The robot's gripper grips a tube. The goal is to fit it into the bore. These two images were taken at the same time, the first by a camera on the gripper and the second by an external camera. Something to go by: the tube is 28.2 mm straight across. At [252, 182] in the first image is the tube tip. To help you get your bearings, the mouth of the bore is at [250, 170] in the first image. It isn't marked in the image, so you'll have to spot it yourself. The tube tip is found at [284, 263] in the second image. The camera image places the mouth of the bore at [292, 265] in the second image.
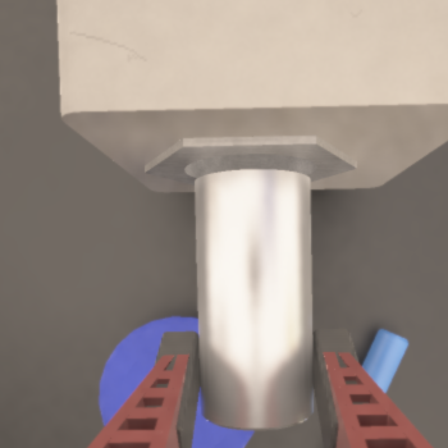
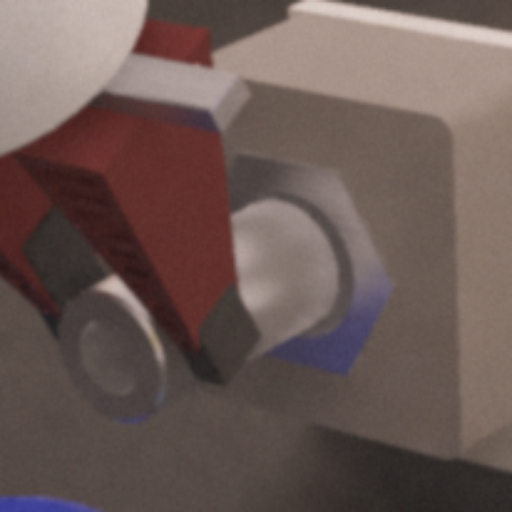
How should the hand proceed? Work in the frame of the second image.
It's lined up and straight, so slide it straight in.
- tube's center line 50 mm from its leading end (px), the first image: [256, 383]
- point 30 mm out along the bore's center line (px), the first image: [253, 291]
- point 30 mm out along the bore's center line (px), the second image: [203, 312]
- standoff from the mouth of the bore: 3.0 mm
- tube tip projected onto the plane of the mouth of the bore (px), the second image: [293, 259]
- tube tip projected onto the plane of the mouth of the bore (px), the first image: [252, 169]
